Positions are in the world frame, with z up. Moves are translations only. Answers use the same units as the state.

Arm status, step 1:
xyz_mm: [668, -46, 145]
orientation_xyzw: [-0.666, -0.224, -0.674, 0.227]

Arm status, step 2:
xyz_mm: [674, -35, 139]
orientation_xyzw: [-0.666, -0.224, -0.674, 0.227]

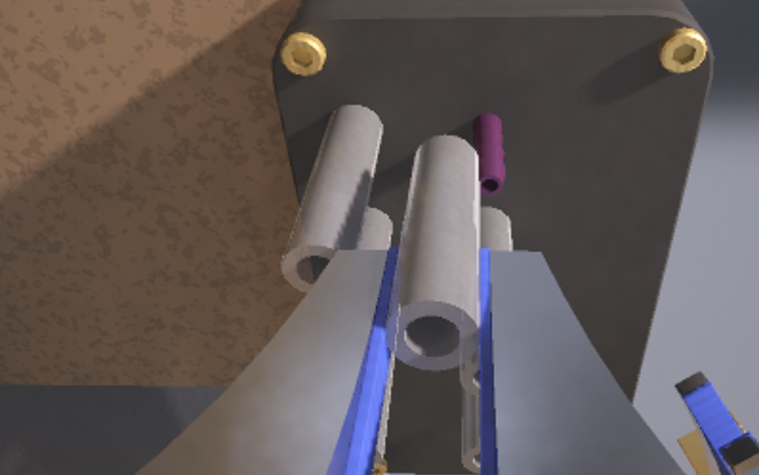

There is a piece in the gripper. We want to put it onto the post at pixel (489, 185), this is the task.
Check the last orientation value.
[-0.666, -0.224, -0.674, 0.227]
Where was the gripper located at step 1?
[668, -46, 145]
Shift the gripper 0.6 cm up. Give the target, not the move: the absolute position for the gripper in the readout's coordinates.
[674, -35, 145]
